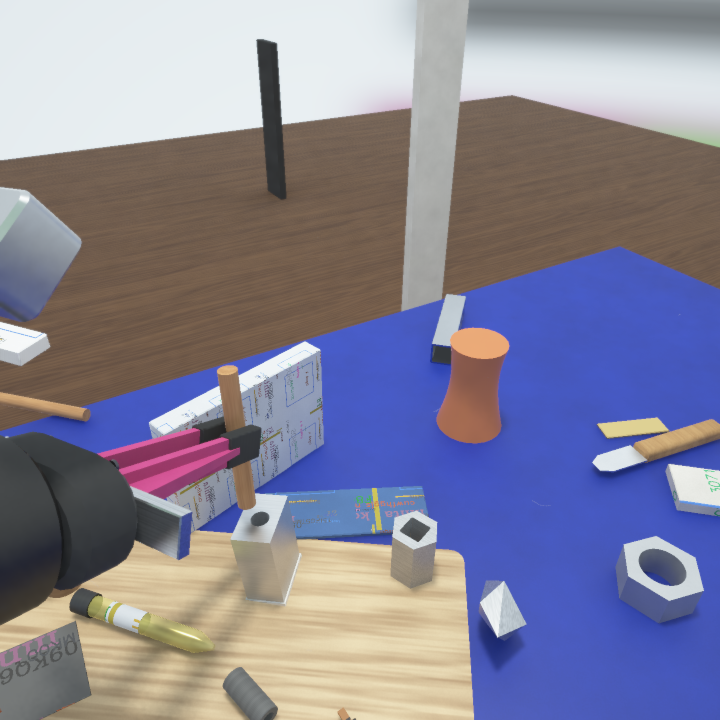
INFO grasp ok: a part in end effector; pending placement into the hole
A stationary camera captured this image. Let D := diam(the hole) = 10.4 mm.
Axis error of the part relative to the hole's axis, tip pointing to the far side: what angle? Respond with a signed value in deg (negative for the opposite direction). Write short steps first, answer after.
If it were straight, the part would be seen about 46° from end-on
It's seen about 50° from end-on
Its tail end leans 50 - 46 = 4° to the far side, so its tip points to the near side
Answer: -4

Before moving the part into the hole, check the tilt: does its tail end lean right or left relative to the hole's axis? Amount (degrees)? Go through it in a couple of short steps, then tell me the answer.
Tip at [247, 503]
50 mm back along its center line: [235, 425]
If it were straight, that would be at [228, 431]
The difference has a component of 8.0 px right
At about 2.08 px/mm, that's 8.0 / 2.08 = 3.8 mm
Its tail end leans asin(3.8 / 50) = 4° that way, so its tip points left
Answer: 4° right

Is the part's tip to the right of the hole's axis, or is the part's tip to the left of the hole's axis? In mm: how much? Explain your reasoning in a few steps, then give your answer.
Tip at [247, 503], hole at [259, 518]
Gap along the axis ≈ 9.0 mm
Pushed straight in, it lands at [250, 515]
Its miss has a component of 8.8 px left
Scale that way ≈ 1.9 px/mm
Offset = 8.8 / 1.9 = 4.6 mm
Answer: 4.6 mm left

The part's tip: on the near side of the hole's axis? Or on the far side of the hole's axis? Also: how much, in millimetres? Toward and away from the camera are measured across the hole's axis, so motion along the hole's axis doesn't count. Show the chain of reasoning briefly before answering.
Tip at [247, 503], hole at [259, 518]
Gap along the axis ≈ 9.0 mm
Pushed straight in, it lands at [250, 515]
Its miss has a component of 5.9 px to the far side
Scale that way ≈ 1.34 px/mm
Offset = 5.9 / 1.34 = 4.4 mm
Answer: 4.4 mm to the far side
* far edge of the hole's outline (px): [258, 512]
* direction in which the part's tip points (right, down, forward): [0.03, 0.88, 0.47]
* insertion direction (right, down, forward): [0.08, 0.84, 0.54]
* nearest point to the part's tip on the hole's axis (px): [257, 506]
